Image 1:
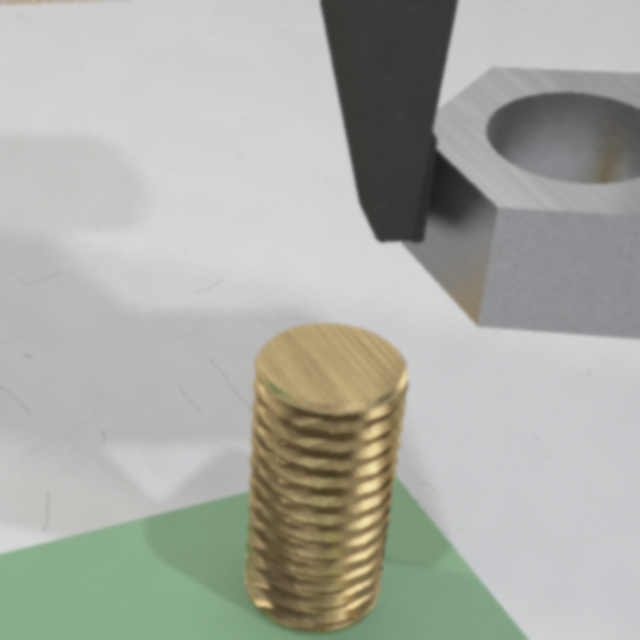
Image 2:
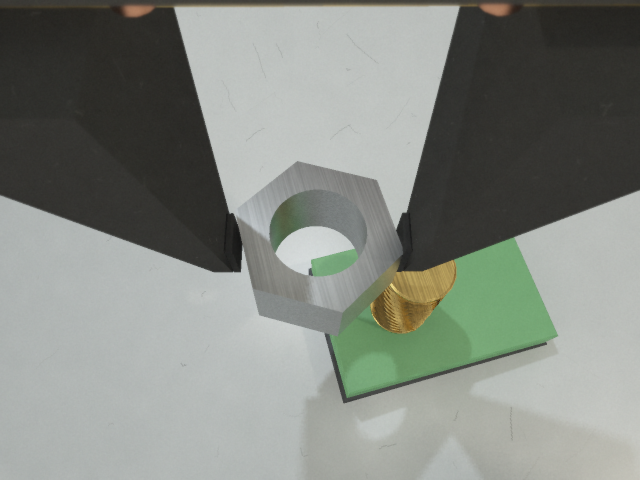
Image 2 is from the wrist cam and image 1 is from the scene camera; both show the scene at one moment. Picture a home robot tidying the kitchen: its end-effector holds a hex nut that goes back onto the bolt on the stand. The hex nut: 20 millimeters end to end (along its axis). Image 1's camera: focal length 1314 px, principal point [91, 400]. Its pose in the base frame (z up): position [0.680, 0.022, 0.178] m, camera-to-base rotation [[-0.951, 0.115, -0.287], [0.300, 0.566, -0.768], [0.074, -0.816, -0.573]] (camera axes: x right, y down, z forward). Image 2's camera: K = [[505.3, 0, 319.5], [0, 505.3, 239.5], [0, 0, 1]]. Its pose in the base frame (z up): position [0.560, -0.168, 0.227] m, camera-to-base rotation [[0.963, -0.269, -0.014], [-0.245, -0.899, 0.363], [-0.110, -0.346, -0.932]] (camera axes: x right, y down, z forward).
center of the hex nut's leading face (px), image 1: [551, 254]
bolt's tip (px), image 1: [332, 362]
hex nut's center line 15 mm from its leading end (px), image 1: [570, 169]
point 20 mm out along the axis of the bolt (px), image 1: [342, 249]
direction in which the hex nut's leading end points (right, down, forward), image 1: [0.06, 0.74, 0.67]
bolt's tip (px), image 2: [420, 266]
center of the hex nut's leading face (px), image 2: [316, 264]
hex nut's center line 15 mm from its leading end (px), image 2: [317, 240]
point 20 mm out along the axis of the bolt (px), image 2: [433, 243]
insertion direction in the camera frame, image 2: [0.00, 0.38, 0.93]
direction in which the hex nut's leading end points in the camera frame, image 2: [-0.03, 0.45, 0.89]
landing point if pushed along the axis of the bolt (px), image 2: [316, 279]
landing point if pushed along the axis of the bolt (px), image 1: [535, 334]
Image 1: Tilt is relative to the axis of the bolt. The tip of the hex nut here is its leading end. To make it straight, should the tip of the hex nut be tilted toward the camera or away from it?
The tip should be tilted 4.9° toward the camera.
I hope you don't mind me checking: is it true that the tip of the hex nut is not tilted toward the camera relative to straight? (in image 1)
Yes
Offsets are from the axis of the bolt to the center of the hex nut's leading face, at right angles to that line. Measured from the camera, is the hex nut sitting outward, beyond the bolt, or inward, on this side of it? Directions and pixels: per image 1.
Outward
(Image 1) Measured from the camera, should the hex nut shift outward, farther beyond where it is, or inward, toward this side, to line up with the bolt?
Inward
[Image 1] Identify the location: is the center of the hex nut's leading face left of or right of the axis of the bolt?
right
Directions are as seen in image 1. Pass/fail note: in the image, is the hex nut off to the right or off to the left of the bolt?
Off to the right
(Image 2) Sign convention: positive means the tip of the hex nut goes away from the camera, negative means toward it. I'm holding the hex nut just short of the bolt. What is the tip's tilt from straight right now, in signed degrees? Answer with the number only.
-4.9
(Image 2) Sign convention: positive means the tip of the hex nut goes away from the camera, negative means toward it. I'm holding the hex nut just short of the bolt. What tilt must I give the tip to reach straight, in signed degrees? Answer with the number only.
4.9
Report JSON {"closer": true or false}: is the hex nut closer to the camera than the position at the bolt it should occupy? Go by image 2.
{"closer": true}
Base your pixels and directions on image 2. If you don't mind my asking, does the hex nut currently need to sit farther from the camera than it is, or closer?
farther
